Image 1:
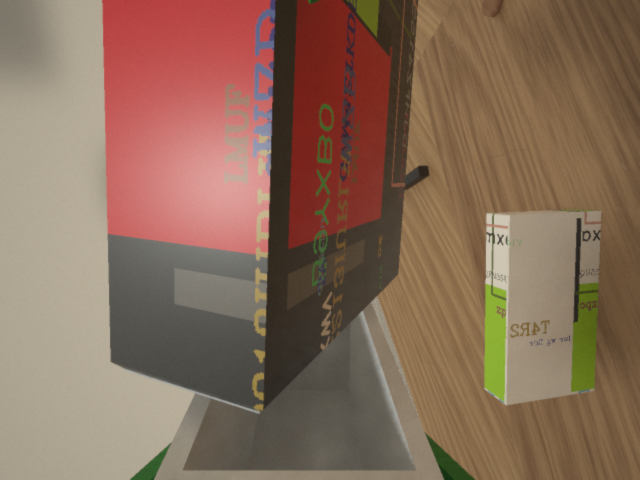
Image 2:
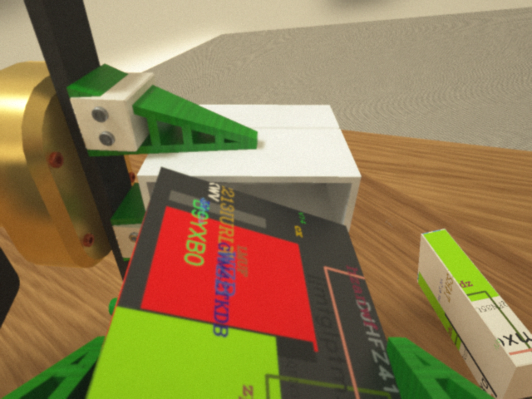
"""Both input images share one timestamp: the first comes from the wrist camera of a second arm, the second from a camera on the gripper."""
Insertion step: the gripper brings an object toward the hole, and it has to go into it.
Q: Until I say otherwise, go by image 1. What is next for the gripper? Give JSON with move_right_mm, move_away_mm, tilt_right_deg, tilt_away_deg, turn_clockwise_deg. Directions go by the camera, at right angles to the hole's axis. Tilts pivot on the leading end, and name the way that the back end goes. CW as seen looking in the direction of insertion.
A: {"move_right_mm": 0.2, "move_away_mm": 0.4, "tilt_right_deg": -2, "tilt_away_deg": -3, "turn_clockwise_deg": -24}
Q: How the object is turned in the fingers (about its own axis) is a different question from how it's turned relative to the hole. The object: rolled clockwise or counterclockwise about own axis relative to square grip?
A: clockwise
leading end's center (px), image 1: [302, 310]
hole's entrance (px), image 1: [303, 330]
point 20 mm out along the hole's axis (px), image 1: [303, 217]
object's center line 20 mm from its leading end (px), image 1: [307, 193]
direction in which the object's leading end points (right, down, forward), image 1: [-0.04, 0.99, 0.13]
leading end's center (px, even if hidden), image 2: [248, 218]
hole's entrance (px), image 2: [249, 211]
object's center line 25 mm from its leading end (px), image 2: [250, 285]
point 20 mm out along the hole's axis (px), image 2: [248, 257]
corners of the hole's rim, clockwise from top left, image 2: [146, 181], [352, 182], [341, 236], [158, 236]
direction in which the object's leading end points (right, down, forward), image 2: [-0.04, -0.62, 0.78]
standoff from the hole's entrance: 3.9 mm
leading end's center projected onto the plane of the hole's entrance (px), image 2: [248, 210]
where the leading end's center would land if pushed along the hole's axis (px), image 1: [302, 331]
